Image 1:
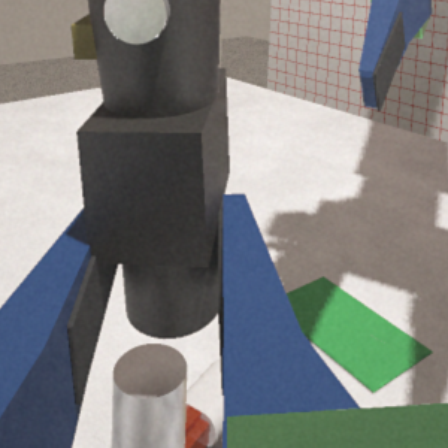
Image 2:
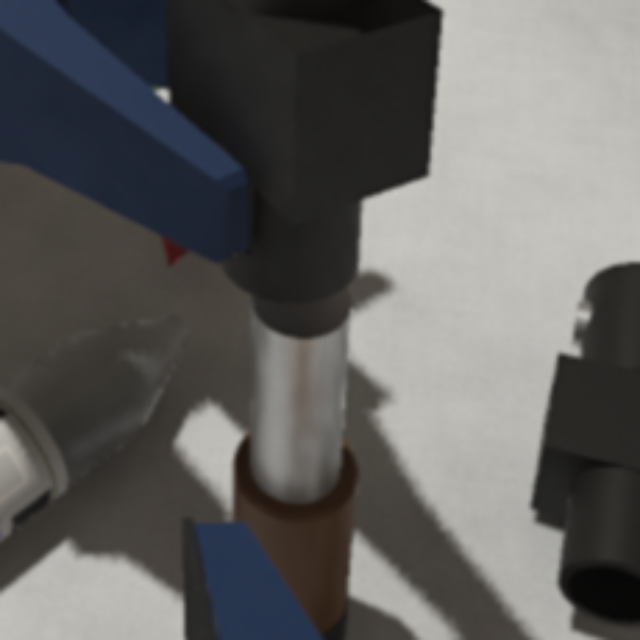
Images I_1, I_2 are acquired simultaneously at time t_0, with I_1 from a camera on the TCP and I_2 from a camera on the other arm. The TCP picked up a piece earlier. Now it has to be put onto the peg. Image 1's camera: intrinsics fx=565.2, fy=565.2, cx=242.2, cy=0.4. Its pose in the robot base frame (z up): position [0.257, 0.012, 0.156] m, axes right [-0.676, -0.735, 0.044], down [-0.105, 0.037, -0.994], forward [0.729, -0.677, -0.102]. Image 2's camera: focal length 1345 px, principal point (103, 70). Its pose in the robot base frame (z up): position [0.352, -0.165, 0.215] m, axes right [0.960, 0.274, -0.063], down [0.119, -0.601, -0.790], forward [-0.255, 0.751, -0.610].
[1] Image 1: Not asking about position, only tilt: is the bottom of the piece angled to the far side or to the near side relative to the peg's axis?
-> Far side
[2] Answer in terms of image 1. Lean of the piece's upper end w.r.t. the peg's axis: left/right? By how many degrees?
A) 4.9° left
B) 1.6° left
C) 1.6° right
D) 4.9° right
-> A
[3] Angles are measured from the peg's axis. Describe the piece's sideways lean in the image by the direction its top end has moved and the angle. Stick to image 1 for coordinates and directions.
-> Left, 4.9°
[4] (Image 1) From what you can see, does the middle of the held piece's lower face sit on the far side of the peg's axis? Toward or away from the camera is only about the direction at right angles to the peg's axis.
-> Yes
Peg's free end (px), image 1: (150, 369)
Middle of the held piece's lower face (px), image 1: (174, 302)
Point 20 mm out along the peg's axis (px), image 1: (153, 263)
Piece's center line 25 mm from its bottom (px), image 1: (166, 176)
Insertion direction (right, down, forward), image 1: [-0.04, 0.99, 0.10]
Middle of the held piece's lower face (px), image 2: (289, 259)
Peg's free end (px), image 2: (301, 301)
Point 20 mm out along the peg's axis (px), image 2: (305, 190)
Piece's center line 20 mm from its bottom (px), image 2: (292, 127)
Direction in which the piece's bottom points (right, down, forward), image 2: [0.05, 0.86, 0.51]
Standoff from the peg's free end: 11.6 mm
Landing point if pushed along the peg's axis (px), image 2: (287, 322)
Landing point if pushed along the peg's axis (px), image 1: (172, 362)
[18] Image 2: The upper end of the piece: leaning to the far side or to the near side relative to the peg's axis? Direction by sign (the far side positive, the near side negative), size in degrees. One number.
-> 7.1
